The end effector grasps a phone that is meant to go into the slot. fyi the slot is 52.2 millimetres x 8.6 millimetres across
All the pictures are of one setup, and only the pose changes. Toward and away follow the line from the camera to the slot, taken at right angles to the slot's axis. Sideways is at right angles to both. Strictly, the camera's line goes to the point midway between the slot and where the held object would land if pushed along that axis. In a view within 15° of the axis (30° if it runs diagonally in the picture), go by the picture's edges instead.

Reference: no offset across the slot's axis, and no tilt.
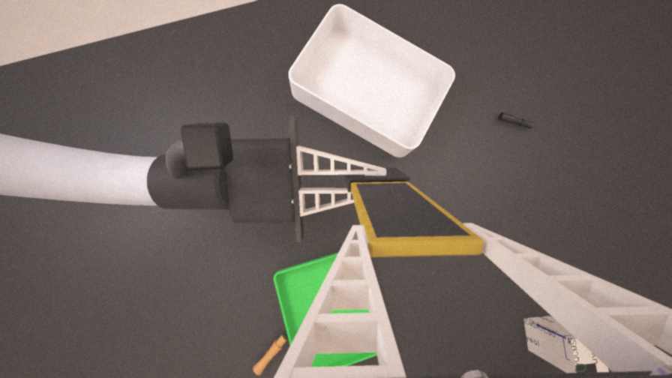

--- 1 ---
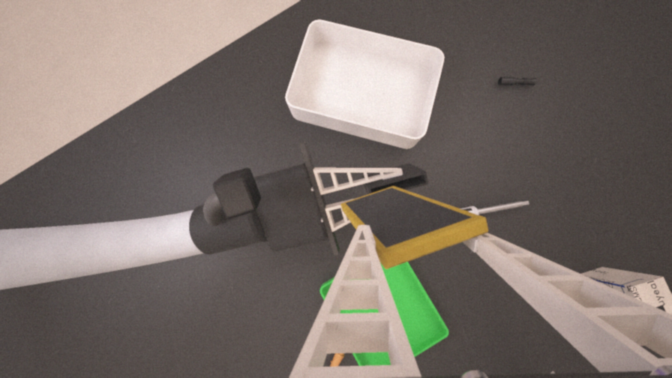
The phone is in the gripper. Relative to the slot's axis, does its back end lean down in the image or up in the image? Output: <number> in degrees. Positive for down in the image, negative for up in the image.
-7

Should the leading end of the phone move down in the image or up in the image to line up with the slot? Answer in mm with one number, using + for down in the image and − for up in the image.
-8.0

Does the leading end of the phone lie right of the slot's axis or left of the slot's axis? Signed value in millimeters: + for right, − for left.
-30.2
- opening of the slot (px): (398, 185)

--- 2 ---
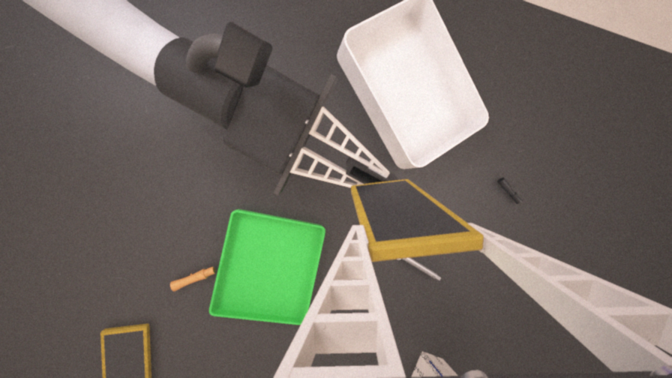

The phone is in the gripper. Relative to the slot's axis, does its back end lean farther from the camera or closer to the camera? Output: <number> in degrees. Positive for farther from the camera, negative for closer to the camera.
-3

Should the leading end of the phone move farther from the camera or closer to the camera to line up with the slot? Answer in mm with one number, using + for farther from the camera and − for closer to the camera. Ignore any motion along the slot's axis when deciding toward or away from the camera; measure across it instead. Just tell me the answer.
-2.1

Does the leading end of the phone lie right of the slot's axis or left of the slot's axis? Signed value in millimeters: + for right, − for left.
1.9
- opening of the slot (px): (376, 182)

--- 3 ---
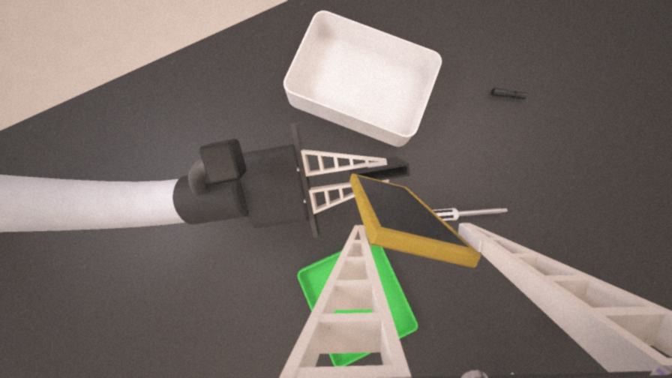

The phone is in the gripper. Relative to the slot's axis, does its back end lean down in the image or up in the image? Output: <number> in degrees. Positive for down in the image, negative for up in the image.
1

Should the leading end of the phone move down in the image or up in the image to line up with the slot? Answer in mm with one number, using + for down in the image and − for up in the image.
-4.0

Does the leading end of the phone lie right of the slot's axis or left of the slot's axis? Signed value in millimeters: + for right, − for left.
-7.0
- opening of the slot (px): (381, 174)

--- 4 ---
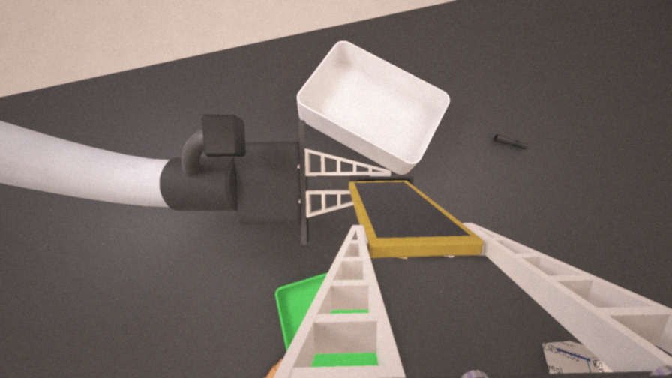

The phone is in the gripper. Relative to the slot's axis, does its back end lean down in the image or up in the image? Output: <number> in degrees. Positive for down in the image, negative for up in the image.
10

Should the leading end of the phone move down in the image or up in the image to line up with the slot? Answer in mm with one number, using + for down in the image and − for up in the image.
-0.4

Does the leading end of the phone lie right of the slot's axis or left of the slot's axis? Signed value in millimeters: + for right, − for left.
-7.8
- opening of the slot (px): (383, 183)

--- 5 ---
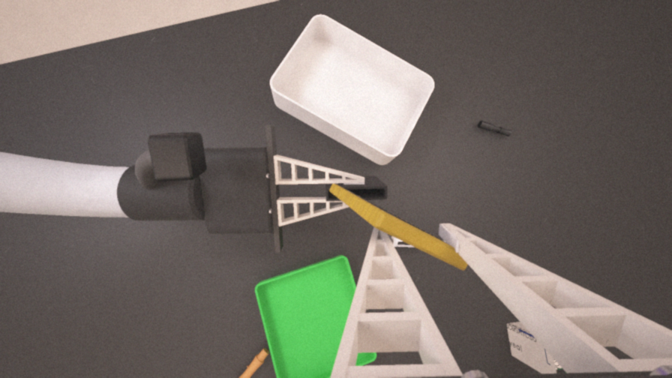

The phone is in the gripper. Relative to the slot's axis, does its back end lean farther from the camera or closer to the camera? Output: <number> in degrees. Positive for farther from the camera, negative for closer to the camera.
-1

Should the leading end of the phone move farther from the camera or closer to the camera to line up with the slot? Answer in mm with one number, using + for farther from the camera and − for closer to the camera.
-3.0

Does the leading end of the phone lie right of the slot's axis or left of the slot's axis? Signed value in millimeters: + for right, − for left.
-3.0
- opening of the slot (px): (356, 193)

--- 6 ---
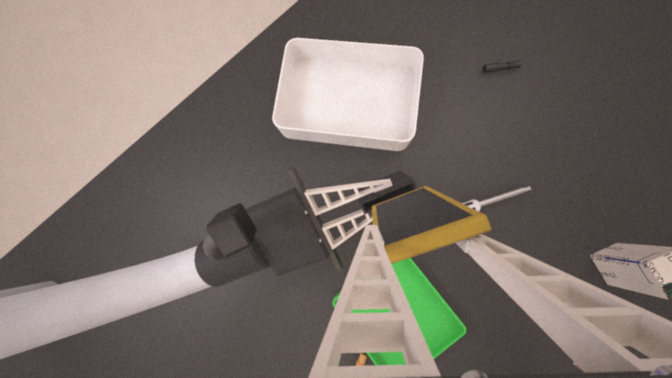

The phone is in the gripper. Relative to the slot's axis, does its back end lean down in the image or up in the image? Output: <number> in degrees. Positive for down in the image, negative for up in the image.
-8

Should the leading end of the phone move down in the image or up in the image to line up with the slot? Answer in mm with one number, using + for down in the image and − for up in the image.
2.1

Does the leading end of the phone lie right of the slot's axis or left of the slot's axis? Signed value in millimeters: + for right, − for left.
6.6
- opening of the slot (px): (389, 197)

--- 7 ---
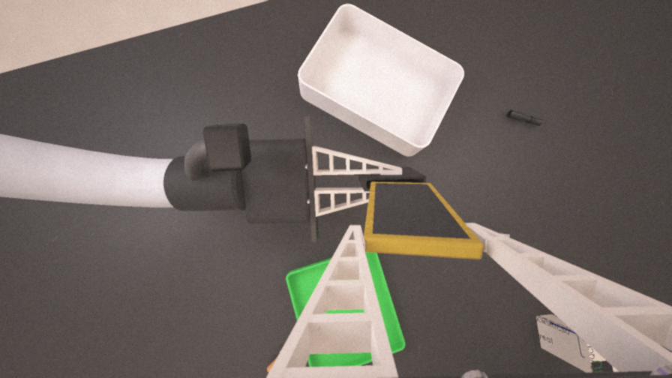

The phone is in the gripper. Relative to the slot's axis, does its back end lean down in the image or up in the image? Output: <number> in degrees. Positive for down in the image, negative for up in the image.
0

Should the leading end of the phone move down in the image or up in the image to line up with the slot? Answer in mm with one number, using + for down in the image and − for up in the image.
-0.8

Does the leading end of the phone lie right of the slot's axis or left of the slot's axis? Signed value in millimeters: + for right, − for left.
3.1
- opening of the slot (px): (395, 184)
